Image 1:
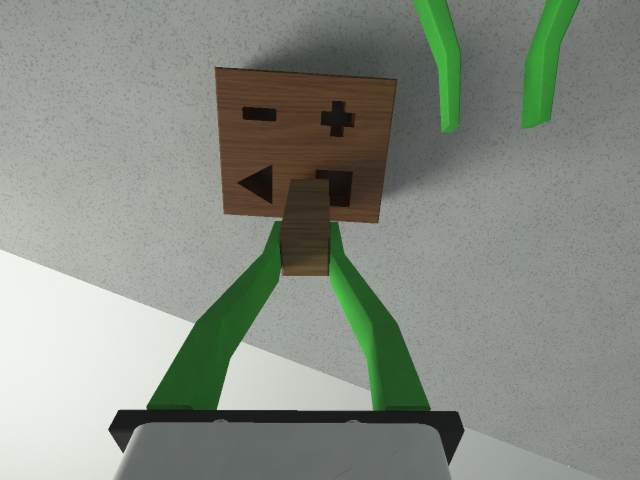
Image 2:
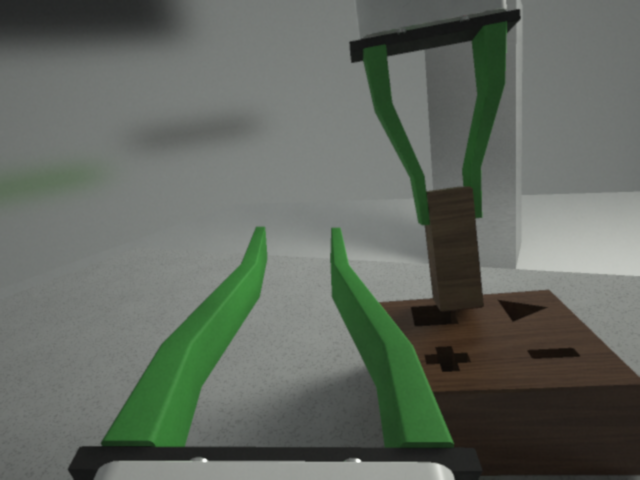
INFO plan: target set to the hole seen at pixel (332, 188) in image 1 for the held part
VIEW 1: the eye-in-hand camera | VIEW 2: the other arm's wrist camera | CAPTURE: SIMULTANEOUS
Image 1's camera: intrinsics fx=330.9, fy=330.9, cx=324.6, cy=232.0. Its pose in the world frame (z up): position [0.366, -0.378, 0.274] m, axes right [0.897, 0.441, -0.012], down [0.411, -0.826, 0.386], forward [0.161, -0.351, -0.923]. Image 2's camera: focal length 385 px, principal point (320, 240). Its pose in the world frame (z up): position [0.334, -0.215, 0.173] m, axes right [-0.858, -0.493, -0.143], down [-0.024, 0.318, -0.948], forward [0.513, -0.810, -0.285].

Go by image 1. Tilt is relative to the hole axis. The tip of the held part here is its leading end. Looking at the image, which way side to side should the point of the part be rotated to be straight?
Right
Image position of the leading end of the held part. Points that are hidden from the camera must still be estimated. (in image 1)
(310, 195)
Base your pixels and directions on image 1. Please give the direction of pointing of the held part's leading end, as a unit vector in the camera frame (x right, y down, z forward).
[0.00, -0.53, 0.85]
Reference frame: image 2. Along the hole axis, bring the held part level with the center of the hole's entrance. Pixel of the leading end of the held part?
(457, 309)
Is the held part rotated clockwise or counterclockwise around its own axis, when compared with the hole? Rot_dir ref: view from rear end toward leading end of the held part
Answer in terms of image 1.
Counterclockwise
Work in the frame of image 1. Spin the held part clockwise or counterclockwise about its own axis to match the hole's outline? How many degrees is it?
Clockwise, 3°
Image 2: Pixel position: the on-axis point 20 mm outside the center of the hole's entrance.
(431, 285)
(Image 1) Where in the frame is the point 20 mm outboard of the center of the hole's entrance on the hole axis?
(333, 196)
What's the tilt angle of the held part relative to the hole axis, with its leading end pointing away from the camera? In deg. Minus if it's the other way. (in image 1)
-9
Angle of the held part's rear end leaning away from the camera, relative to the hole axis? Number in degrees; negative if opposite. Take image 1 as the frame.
9
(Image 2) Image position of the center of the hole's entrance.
(433, 314)
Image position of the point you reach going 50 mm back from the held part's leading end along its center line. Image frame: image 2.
(448, 226)
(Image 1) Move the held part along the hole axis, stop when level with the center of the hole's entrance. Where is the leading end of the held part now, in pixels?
(310, 193)
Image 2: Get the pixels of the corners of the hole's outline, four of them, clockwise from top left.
(410, 306), (450, 304), (458, 323), (414, 326)
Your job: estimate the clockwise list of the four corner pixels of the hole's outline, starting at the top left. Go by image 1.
(315, 169), (352, 171), (349, 207), (313, 205)
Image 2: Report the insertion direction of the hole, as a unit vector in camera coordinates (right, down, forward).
[0.14, 0.95, 0.28]
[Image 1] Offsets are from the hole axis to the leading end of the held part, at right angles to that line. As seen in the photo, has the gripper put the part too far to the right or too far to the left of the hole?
It has put it too far to the left.
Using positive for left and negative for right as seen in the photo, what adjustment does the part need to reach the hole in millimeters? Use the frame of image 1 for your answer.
-15 mm
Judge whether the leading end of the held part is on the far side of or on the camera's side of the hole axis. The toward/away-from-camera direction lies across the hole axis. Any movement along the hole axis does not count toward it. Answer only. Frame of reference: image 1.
Far side
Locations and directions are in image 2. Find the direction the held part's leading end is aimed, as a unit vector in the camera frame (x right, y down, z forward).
[0.14, 0.98, 0.12]
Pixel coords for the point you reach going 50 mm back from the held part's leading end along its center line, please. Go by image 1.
(307, 234)
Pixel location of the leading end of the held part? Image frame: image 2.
(457, 304)
